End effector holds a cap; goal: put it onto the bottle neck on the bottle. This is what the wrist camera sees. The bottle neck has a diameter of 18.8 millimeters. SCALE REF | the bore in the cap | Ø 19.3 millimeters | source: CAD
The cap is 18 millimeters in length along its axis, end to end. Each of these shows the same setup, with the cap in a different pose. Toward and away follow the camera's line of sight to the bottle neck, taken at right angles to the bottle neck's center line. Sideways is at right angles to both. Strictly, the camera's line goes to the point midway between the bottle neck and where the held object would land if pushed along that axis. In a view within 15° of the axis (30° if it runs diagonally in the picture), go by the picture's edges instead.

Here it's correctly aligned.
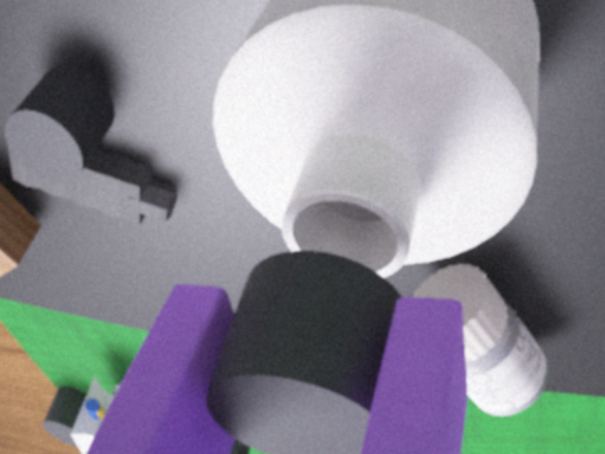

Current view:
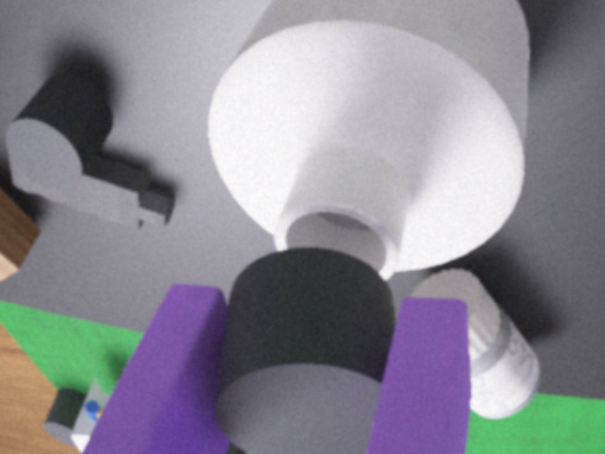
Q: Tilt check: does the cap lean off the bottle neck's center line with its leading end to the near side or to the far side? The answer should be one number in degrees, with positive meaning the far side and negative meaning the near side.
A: 7.9
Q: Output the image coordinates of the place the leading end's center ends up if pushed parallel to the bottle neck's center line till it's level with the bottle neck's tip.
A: (331, 237)
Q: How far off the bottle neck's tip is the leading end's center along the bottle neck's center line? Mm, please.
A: 12 mm

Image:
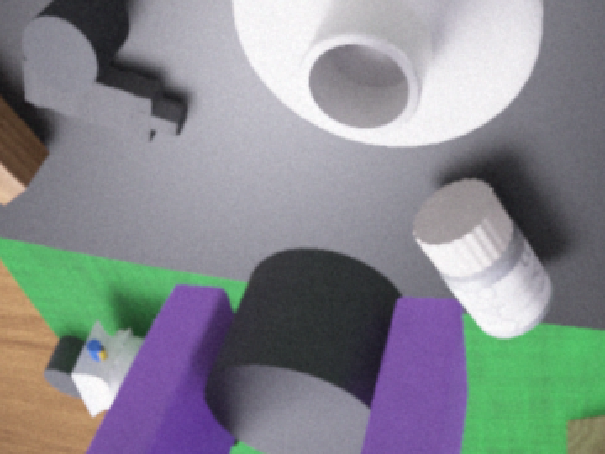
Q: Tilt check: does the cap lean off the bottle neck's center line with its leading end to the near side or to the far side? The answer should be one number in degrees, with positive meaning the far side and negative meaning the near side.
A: 2.7
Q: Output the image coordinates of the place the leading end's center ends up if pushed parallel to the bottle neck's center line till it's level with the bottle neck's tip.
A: (368, 161)
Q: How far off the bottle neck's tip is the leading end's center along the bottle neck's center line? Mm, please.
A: 29 mm
